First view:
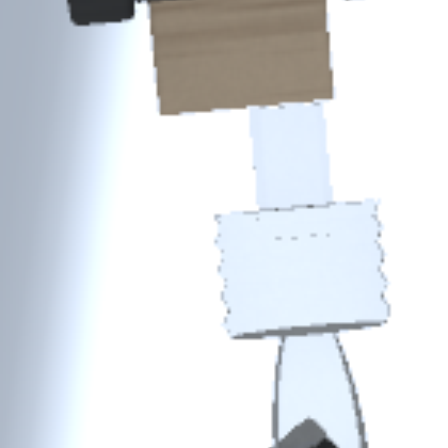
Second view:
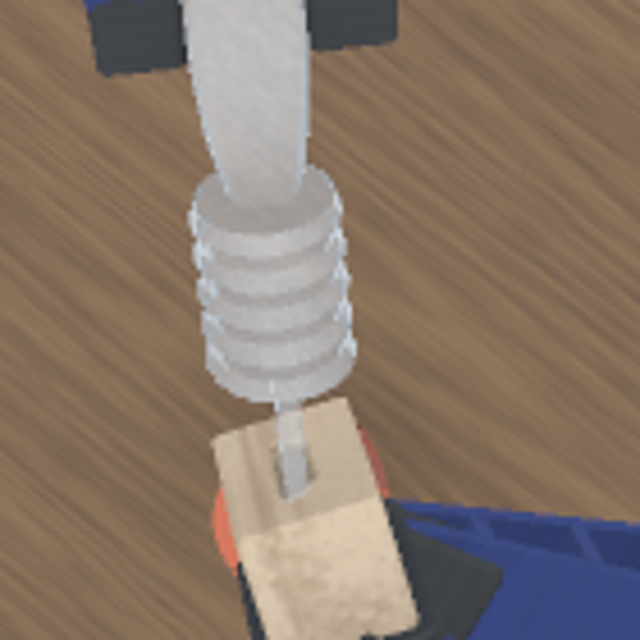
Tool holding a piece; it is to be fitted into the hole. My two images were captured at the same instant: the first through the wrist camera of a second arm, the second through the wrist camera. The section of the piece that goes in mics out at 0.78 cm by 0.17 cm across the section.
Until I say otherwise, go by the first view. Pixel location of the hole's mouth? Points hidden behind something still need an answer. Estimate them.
(245, 100)
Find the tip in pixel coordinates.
(286, 105)
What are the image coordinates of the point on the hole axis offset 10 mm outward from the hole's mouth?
(254, 196)
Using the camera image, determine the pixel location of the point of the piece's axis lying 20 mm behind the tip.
(305, 302)
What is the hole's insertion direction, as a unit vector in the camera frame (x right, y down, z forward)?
[-0.10, -0.99, -0.14]
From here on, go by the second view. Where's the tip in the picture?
(295, 478)
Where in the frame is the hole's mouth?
(292, 465)
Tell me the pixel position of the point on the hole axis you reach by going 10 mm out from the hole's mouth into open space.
(255, 351)
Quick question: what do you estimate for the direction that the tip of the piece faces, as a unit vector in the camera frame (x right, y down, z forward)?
[0.13, 0.94, 0.33]
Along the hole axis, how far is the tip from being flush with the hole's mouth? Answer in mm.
1.0 mm
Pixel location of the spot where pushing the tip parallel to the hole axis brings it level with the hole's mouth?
(298, 489)
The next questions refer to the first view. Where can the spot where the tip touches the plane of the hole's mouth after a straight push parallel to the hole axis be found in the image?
(285, 96)
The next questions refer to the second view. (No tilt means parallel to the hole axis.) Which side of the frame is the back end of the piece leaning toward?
Right
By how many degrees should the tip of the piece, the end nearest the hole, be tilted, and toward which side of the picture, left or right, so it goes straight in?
10° to the right
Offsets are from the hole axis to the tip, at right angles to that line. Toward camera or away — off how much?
4.1 mm toward the camera.
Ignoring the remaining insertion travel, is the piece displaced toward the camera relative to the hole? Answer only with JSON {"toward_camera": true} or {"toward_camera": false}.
{"toward_camera": true}
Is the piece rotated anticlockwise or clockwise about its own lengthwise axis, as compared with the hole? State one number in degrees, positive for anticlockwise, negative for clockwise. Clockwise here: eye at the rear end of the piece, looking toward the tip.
-3
